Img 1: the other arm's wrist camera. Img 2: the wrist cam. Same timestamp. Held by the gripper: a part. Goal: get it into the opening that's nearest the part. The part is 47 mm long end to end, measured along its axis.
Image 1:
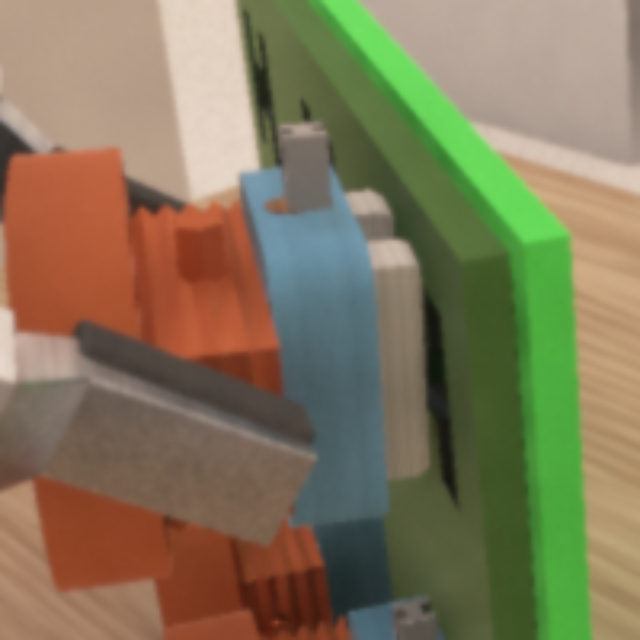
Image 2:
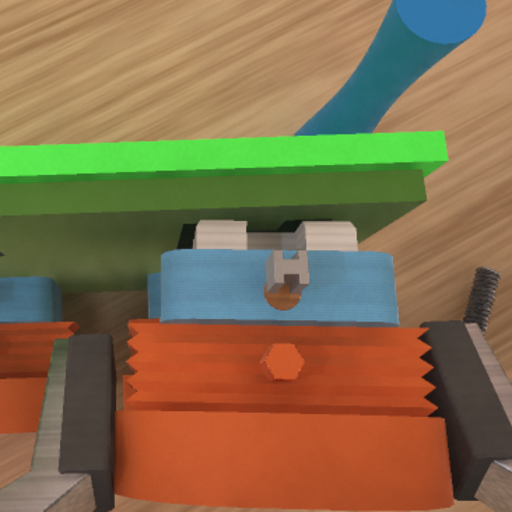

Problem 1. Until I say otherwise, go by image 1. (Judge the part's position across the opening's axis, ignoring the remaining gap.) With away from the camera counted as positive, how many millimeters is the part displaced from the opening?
-5 mm
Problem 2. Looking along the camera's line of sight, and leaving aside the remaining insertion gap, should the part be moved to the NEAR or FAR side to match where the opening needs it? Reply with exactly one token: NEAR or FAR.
FAR
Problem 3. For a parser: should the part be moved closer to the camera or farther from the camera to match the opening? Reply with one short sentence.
It should be moved farther from the camera.
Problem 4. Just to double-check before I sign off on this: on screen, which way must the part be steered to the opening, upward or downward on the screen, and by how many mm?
Downward, 6 mm
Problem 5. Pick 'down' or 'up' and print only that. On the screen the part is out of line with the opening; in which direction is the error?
up
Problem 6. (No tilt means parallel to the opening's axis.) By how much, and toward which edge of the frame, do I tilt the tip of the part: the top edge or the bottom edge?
4.1° toward the top edge
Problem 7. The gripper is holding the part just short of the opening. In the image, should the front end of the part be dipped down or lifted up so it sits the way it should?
up
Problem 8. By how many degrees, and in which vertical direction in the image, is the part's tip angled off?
4.1° down
